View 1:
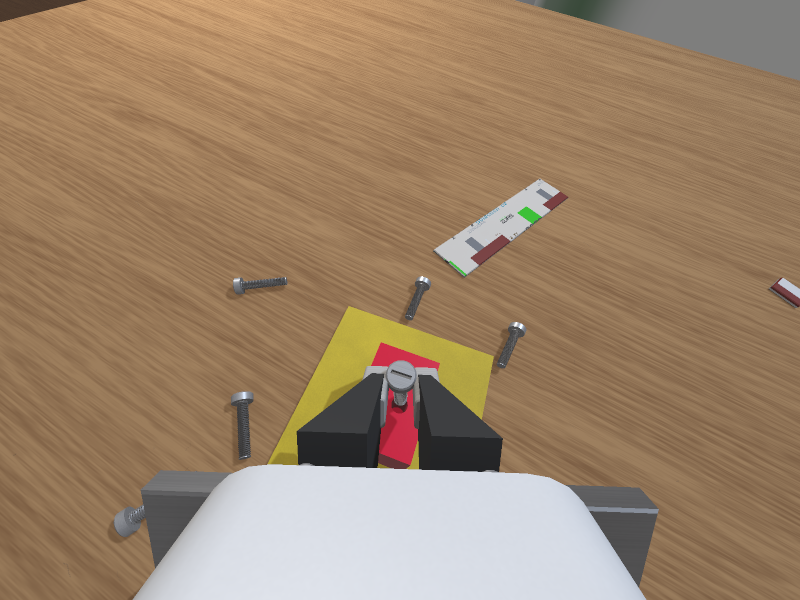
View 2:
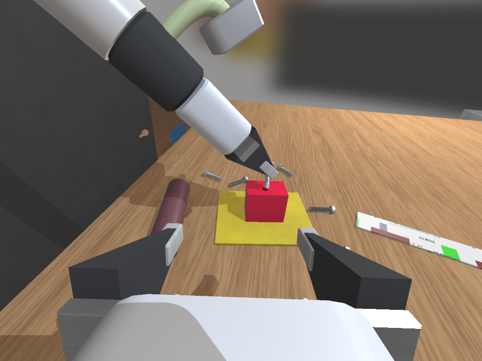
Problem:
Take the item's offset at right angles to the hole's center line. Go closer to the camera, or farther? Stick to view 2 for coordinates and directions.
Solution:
Closer.
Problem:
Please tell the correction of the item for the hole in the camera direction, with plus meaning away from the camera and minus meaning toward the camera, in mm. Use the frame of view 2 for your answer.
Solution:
-0.8 mm
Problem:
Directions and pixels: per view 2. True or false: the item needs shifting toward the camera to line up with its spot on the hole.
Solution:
True
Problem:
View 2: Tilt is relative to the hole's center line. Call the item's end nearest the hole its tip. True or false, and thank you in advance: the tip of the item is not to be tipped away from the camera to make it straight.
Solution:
False
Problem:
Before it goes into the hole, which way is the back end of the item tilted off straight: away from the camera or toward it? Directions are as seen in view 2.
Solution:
The back end is tilted 4° away from the camera.
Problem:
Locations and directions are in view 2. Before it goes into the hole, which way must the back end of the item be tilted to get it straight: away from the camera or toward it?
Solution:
The back end must be tilted 4° toward the camera.
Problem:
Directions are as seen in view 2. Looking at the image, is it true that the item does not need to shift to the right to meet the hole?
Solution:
Yes
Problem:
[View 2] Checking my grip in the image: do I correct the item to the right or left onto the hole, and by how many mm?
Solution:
Left, 1.7 mm
